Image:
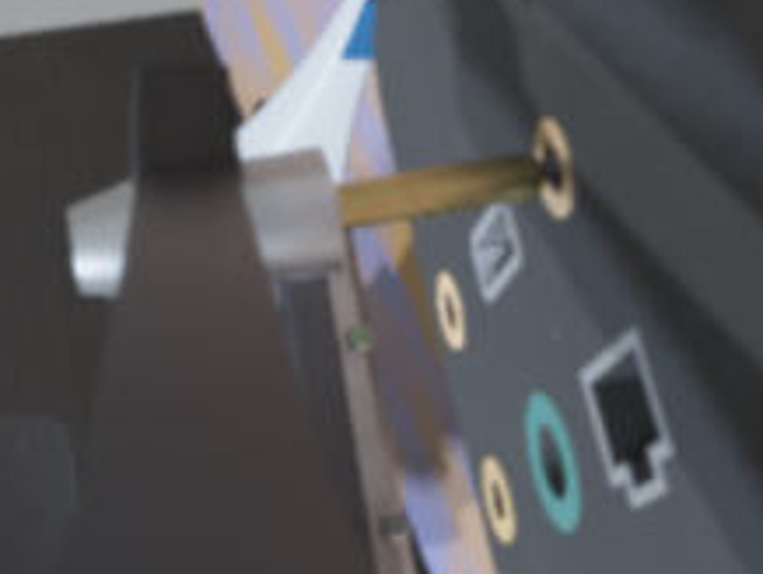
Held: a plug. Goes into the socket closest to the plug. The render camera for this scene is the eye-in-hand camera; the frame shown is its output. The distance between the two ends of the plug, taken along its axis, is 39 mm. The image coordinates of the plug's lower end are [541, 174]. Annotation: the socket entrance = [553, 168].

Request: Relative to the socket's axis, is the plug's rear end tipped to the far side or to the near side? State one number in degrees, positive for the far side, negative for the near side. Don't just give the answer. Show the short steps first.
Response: If it were straight, the plug would be seen about 71° from end-on
It's seen about 73° from end-on
Its rear end leans 73 - 71 = 2° to the far side, so its tip points to the near side
Final answer: 2
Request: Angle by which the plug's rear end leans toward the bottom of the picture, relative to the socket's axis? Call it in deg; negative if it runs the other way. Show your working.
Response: Tip at [541, 174]
30 mm back along its center line: [186, 232]
If it were straight, that would be at [186, 226]
The difference has a component of 5.2 px toward the bottom of the picture
At about 12.23 px/mm, that's 5.2 / 12.23 = 0.4 mm
Its rear end leans asin(0.4 / 30) = 1° that way, so its tip points toward the top of the picture
Final answer: 1
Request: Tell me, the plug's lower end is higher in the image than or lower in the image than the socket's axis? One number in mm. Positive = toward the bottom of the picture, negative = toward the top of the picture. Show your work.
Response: Tip at [541, 174], socket at [553, 168]
Gap along the axis ≈ 1.4 mm
Pushed straight in, it lands at [557, 171]
Its miss has a component of 4.3 px toward the bottom of the picture
Scale that way ≈ 11.99 px/mm
Offset = 4.3 / 11.99 = 0.4 mm
Final answer: 0.4
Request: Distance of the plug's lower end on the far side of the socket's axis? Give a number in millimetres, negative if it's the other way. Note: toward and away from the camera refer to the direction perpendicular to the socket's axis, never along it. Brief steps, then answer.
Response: Tip at [541, 174], socket at [553, 168]
Gap along the axis ≈ 1.4 mm
Pushed straight in, it lands at [557, 171]
Its miss has a component of 3.3 px to the near side
Scale that way ≈ 4.07 px/mm
Offset = 3.3 / 4.07 = 0.8 mm
Final answer: -0.8
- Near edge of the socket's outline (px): [562, 166]
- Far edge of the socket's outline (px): [544, 169]
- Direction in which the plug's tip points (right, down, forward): [0.99, -0.16, 0.04]
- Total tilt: 2 deg
